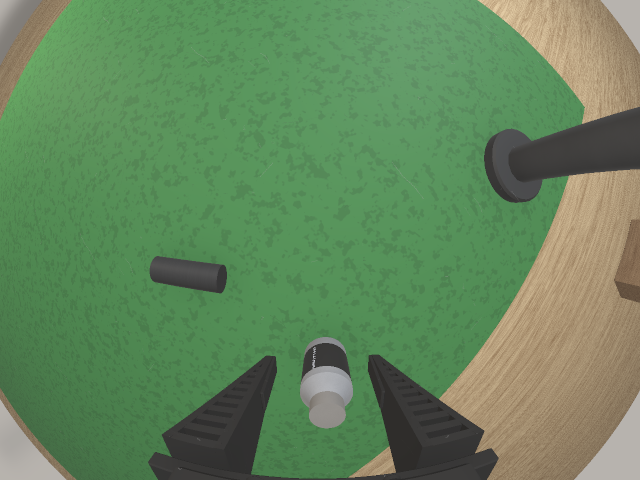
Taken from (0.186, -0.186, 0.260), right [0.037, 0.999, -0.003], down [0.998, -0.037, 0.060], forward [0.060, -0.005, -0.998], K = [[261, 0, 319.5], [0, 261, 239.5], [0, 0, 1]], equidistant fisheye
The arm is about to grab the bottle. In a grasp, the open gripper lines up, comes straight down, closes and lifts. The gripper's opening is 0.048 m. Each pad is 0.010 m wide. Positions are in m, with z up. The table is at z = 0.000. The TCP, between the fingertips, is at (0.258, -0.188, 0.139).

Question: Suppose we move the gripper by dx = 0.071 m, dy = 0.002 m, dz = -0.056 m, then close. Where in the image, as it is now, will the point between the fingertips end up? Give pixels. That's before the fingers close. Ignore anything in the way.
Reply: (327, 401)

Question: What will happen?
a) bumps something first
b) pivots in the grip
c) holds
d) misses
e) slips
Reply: c
